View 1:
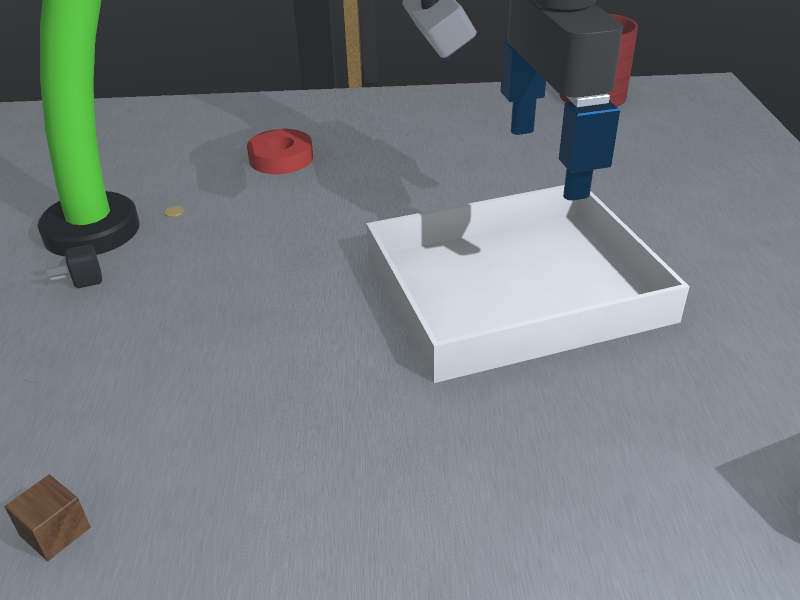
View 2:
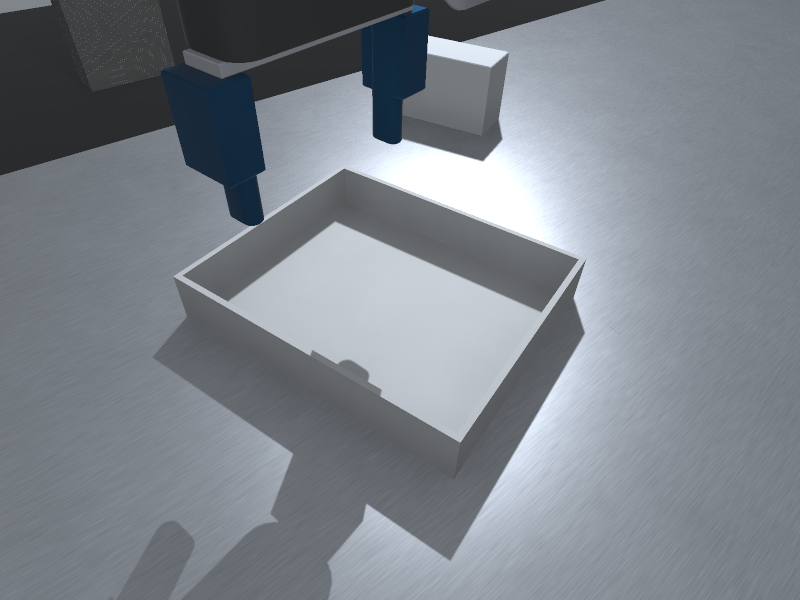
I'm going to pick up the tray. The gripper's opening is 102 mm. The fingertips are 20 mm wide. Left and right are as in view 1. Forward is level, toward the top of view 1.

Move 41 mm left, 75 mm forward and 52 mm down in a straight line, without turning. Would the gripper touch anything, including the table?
No
